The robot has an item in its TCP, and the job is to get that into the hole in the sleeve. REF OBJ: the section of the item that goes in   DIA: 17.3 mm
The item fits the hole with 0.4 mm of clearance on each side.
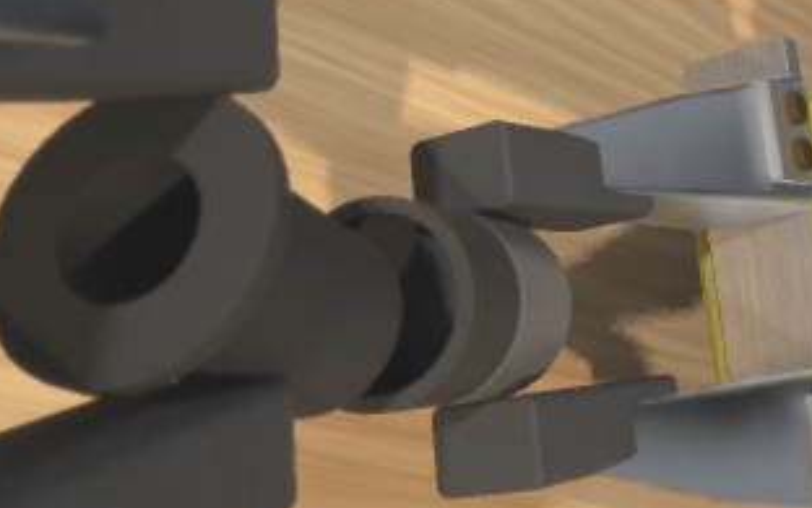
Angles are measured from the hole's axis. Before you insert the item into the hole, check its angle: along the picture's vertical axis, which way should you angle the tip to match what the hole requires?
Up
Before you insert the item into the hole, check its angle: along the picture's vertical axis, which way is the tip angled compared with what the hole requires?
Down
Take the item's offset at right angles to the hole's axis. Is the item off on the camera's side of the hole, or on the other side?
the other side
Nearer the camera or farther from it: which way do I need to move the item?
Nearer the camera.
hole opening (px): (373, 302)
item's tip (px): (314, 322)
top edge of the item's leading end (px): (333, 232)
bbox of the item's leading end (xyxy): [228, 232, 402, 418]
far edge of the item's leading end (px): (231, 319)
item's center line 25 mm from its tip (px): (158, 242)
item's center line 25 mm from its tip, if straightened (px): (140, 319)
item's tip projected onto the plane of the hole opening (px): (358, 323)
